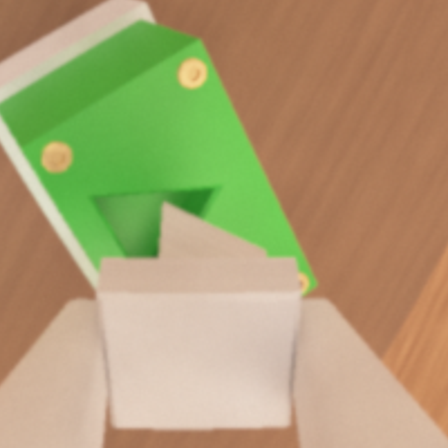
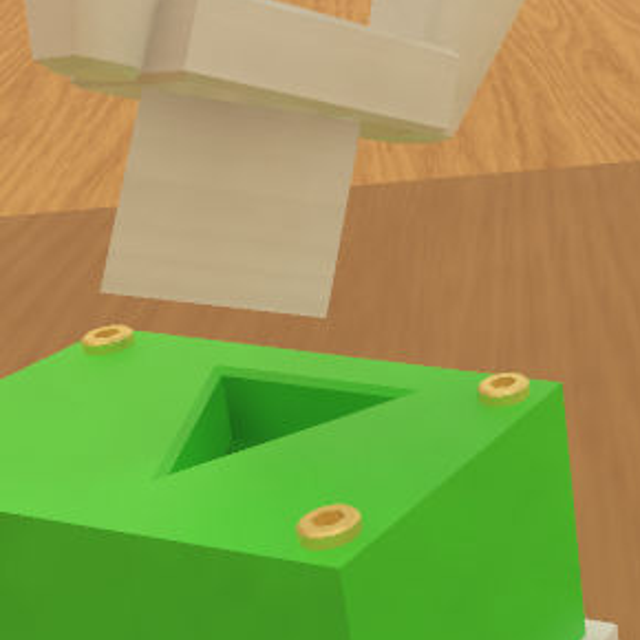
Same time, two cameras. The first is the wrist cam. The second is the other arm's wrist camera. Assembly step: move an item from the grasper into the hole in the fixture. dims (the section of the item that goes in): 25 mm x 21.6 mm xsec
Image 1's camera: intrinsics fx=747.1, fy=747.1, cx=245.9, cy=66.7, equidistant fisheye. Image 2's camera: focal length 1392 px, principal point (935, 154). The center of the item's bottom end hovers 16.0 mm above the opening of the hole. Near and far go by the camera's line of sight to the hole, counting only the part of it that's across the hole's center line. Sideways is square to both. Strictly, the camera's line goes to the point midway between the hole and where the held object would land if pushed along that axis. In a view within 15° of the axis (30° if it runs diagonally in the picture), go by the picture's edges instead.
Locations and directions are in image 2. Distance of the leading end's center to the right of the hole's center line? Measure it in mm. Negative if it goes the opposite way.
-3.0
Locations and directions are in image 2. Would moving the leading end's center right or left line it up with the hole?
Right
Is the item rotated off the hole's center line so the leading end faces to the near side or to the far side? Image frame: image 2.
Near side
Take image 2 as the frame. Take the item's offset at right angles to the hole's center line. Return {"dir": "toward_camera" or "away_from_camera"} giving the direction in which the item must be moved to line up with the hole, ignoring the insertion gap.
{"dir": "away_from_camera"}
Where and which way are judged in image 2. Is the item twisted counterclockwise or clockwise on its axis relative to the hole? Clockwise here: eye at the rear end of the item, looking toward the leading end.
Clockwise
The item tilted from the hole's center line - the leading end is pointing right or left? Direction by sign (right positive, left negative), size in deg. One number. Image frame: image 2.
-18
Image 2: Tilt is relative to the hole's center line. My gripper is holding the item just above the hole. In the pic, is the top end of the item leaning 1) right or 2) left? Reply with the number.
1
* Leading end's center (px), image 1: (198, 250)
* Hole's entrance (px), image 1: (156, 229)
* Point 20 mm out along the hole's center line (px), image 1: (191, 264)
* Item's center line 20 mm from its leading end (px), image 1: (199, 310)
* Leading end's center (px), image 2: (222, 304)
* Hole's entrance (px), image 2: (266, 408)
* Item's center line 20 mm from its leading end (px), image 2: (252, 149)
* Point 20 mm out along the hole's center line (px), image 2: (243, 266)
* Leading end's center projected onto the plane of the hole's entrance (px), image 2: (241, 419)
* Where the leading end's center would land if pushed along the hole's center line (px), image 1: (170, 224)
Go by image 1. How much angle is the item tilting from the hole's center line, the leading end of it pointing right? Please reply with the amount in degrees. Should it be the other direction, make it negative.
25
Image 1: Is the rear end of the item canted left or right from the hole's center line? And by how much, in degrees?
25° left
